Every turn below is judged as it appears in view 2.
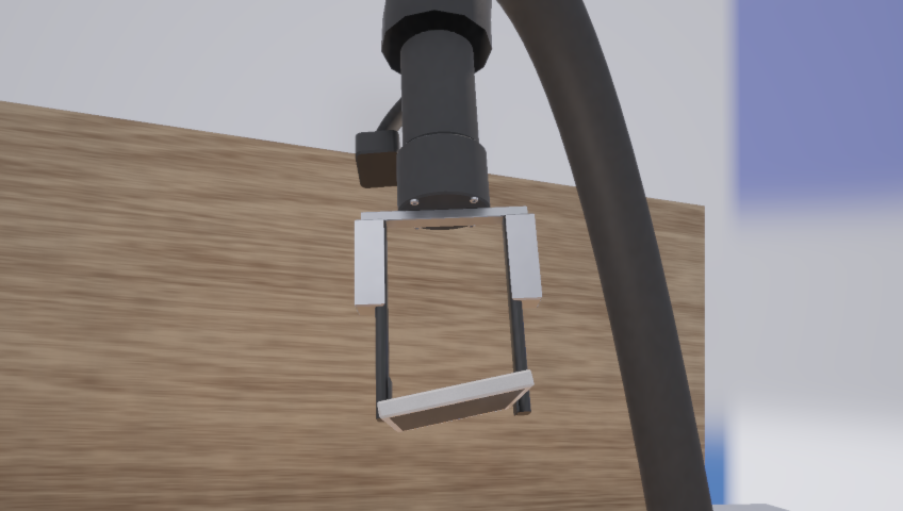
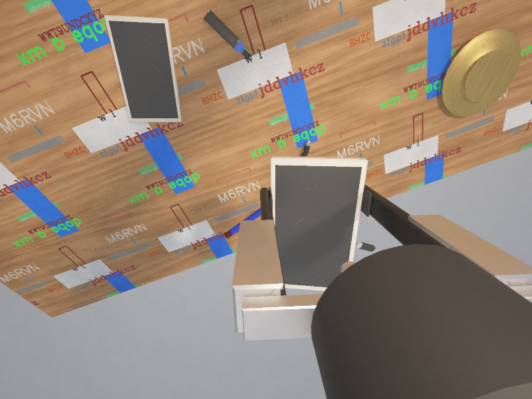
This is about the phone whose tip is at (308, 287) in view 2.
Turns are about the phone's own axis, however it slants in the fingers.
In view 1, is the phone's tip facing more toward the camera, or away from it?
Toward
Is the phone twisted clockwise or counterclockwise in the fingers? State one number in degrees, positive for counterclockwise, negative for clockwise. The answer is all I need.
-9
